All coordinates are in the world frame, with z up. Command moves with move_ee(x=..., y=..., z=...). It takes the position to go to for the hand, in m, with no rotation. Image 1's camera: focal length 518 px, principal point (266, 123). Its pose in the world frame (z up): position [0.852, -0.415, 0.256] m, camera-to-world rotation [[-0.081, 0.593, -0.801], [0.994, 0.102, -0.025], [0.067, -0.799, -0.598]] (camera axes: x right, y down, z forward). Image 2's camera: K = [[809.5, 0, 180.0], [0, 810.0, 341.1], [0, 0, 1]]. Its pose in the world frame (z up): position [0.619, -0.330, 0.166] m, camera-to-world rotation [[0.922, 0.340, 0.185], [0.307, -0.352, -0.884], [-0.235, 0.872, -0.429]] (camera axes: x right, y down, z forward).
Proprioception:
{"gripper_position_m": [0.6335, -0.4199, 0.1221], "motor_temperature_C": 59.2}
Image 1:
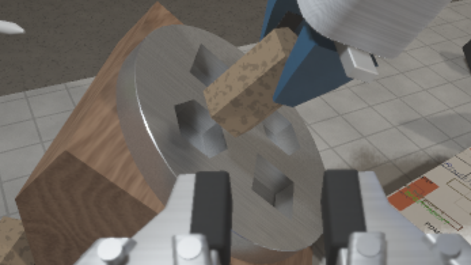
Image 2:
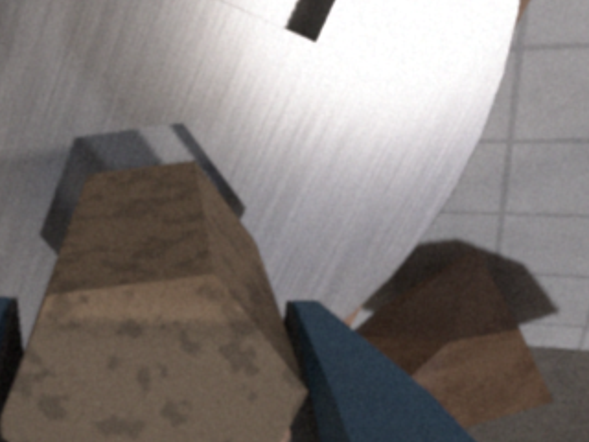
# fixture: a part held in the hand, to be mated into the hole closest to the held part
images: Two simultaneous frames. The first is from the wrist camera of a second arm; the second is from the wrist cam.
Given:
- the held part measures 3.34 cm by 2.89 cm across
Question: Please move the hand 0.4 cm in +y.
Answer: move_ee(x=0.6335, y=-0.4159, z=0.1221)
